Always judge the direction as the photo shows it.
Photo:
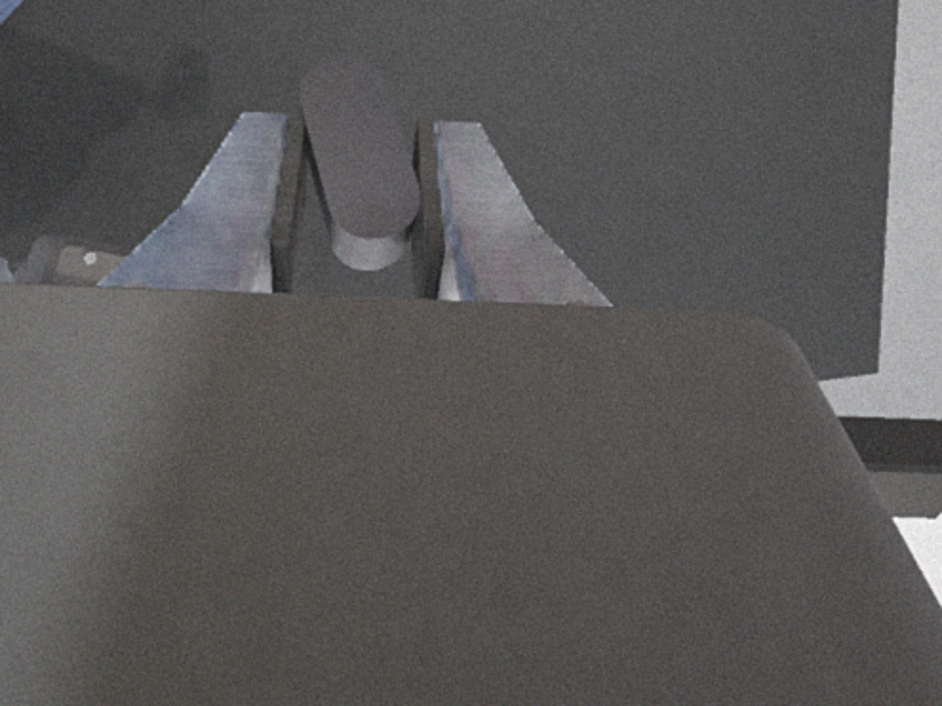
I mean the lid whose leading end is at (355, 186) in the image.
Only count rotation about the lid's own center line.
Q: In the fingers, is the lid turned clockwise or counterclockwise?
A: Counterclockwise
